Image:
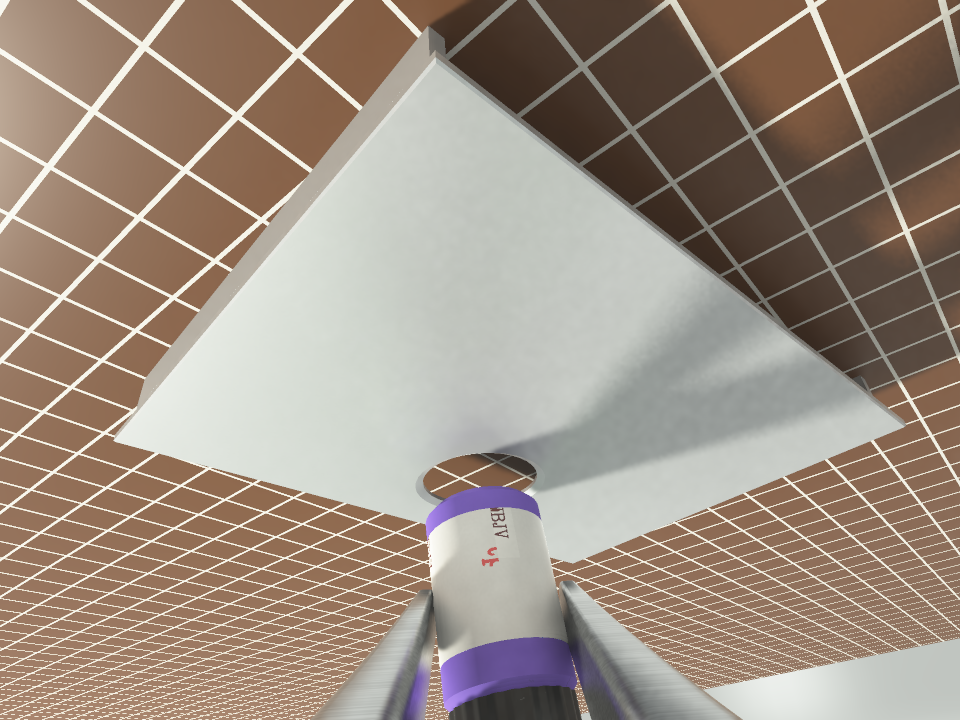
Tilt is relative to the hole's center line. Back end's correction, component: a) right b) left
b

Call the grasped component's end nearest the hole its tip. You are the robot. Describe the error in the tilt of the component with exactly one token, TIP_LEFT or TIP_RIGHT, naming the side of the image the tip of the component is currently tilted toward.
TIP_LEFT

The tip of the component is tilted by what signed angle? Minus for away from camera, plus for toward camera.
-3°
